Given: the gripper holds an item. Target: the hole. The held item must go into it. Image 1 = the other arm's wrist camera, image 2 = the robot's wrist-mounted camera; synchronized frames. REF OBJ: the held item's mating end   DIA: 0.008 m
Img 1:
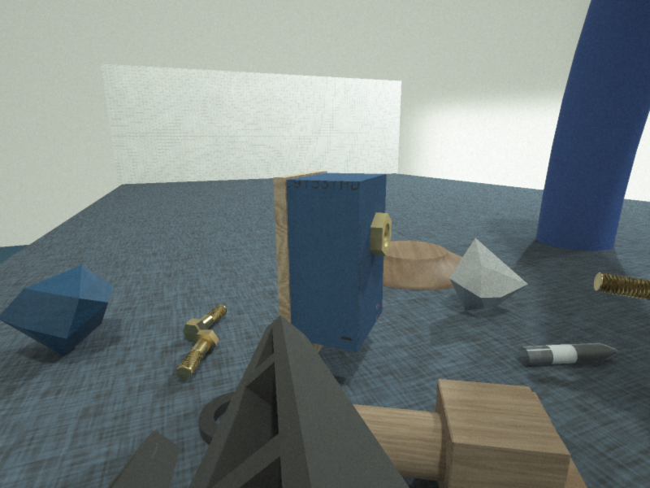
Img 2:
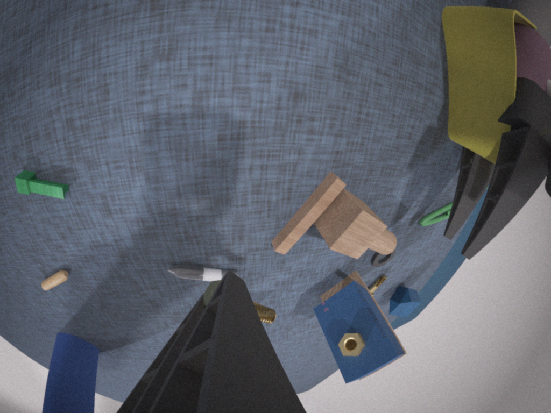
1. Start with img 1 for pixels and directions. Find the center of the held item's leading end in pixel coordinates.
[597, 281]
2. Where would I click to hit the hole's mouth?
[386, 235]
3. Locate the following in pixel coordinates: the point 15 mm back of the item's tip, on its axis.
[642, 289]
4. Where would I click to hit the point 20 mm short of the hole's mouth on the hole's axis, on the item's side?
[430, 238]
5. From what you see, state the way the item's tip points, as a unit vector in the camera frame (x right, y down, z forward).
[-0.93, -0.15, 0.33]
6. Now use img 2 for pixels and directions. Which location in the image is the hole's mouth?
[350, 344]
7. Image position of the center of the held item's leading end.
[270, 316]
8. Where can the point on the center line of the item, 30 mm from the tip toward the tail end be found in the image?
[220, 297]
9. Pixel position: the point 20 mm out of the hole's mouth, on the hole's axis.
[339, 344]
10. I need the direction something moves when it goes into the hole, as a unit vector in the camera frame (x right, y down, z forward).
[0.64, 0.52, 0.57]
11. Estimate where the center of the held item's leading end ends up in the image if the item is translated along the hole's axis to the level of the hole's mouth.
[342, 332]
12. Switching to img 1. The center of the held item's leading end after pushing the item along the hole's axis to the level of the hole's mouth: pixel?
[386, 259]
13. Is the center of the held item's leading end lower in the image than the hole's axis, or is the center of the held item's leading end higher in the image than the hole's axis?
lower
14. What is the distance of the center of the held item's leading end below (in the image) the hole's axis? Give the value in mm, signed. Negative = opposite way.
+12
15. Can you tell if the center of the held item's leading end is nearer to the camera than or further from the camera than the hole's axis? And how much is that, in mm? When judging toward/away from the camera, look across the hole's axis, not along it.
further, 5 mm
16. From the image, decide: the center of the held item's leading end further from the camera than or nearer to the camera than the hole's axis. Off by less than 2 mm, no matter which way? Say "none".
further
